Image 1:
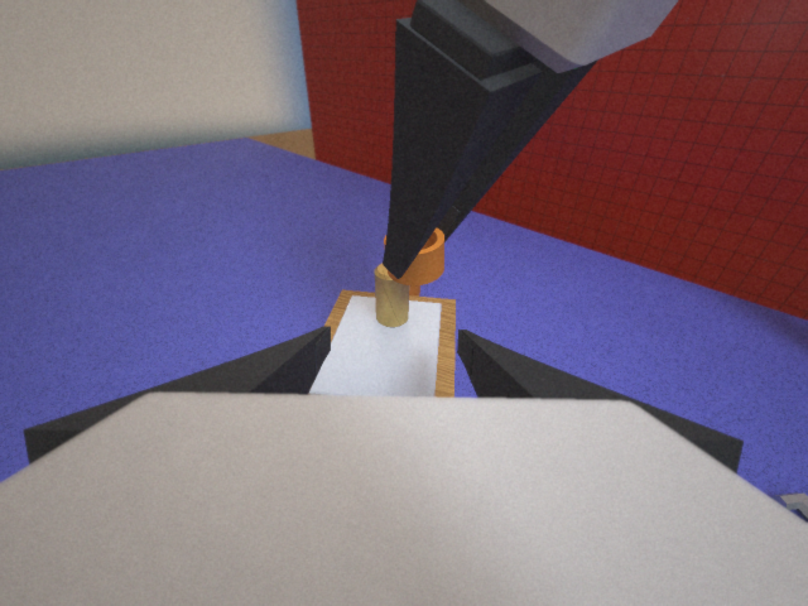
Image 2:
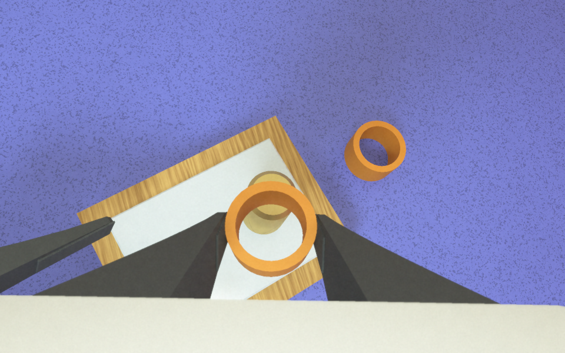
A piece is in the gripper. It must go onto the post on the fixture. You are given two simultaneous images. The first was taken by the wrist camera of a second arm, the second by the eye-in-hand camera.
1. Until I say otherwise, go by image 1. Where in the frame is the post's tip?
(392, 268)

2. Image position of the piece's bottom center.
(415, 268)

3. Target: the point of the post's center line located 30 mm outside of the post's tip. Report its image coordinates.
(391, 224)

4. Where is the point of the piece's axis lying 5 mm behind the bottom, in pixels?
(415, 261)

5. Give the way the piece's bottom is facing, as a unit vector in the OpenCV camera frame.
[0.07, 0.76, 0.64]

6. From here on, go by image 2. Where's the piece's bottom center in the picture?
(270, 235)

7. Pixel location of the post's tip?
(272, 194)

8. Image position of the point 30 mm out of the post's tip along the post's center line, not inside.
(282, 174)

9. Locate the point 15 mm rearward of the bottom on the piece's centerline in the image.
(271, 227)

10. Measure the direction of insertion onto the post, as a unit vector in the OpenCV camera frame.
[-0.14, 0.28, 0.95]

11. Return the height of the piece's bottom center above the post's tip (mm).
8

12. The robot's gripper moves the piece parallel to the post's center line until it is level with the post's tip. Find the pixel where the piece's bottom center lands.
(268, 238)

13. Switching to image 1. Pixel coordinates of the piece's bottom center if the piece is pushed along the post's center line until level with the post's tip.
(415, 279)

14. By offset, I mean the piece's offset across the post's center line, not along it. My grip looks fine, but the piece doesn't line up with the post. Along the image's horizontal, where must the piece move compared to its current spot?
To the left of it.

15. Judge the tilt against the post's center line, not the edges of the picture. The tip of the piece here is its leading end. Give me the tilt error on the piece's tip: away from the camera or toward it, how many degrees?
Away from the camera, 4°

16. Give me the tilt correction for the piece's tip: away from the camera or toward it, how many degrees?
Toward the camera, 4°

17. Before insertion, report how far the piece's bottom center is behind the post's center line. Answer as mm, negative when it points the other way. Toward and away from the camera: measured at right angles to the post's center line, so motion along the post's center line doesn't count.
-13

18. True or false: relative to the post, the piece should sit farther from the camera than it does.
True

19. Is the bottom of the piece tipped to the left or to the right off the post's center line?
right

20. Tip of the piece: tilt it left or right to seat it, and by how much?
Left by 5°
